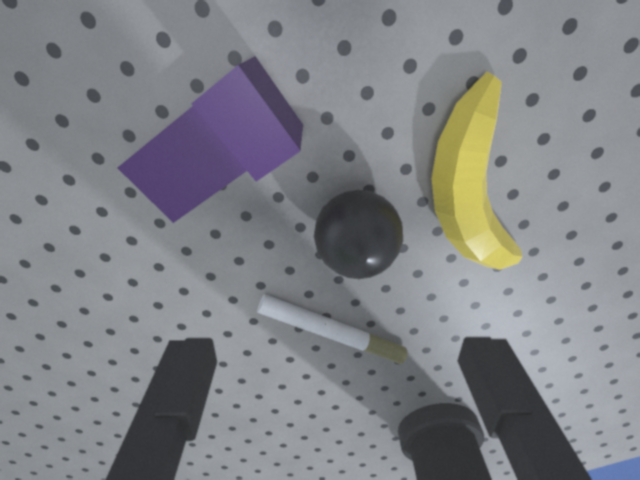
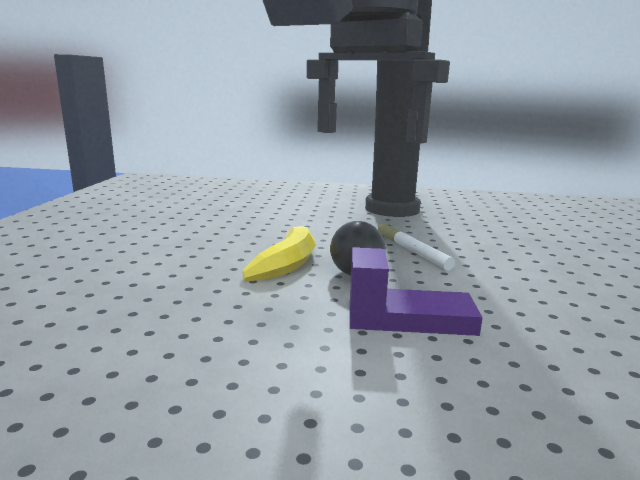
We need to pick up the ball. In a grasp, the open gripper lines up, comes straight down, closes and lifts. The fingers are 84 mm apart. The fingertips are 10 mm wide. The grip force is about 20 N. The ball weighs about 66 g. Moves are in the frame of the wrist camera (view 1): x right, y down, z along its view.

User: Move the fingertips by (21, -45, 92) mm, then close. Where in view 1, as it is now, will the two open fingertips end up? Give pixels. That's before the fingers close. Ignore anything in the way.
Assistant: (295, 228) and (435, 228)

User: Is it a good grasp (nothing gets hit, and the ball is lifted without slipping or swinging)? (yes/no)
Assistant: no
